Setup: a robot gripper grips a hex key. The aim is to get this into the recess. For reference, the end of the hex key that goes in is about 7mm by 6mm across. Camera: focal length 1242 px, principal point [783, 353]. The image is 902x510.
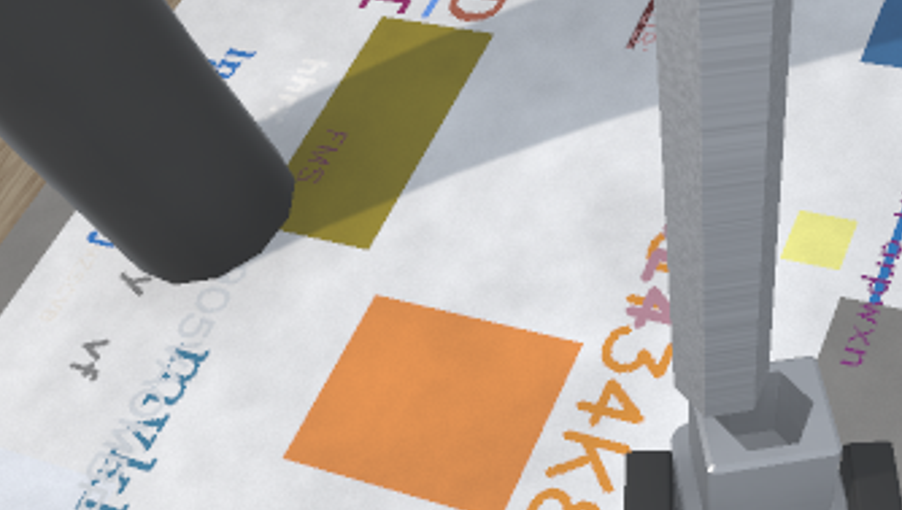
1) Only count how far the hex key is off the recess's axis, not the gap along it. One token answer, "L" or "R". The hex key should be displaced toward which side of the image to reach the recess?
R
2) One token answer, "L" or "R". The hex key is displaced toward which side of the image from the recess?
L
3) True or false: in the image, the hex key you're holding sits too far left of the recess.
True
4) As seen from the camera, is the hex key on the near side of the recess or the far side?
far
